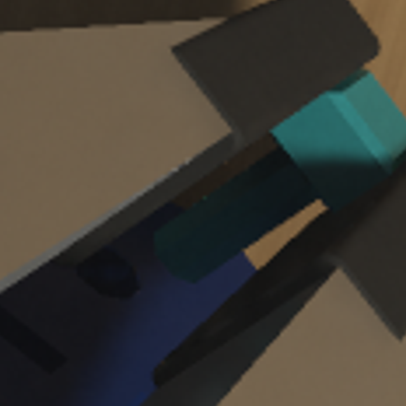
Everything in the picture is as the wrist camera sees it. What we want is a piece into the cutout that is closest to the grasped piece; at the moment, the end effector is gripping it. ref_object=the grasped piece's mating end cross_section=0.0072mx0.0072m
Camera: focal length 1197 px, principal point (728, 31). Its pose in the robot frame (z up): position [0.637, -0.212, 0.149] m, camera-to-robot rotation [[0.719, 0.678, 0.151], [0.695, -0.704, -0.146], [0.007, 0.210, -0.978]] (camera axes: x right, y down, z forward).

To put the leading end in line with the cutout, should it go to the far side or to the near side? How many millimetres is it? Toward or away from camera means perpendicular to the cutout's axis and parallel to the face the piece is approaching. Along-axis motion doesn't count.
far side, 1.2 mm

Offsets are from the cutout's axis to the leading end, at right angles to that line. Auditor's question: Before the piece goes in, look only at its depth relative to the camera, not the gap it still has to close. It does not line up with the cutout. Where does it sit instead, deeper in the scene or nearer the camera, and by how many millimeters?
Nearer the camera, 1.2 mm

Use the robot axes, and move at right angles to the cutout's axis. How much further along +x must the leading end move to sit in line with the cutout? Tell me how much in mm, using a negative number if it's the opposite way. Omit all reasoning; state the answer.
-4.7

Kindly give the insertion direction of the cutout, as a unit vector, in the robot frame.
[0.00, -1.00, 0.00]

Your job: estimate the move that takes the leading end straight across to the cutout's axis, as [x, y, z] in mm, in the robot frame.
[-4.7, 0.0, -0.8]

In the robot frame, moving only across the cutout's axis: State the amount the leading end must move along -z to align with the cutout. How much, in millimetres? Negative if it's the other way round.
0.8

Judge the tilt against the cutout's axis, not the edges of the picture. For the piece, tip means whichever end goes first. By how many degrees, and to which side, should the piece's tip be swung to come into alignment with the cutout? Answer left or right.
11 degrees, right

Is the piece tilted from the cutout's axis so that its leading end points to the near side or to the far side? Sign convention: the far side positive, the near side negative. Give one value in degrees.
3

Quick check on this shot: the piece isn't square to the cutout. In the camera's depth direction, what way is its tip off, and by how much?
Away from the camera, 3°

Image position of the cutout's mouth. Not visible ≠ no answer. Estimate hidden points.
(107, 270)

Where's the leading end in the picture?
(180, 253)

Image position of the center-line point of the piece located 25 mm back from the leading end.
(354, 134)

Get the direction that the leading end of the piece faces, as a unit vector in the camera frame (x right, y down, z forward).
[-0.82, 0.55, 0.15]

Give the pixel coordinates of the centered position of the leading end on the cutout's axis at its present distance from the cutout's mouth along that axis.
(151, 223)

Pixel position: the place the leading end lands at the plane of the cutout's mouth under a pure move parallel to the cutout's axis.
(137, 300)
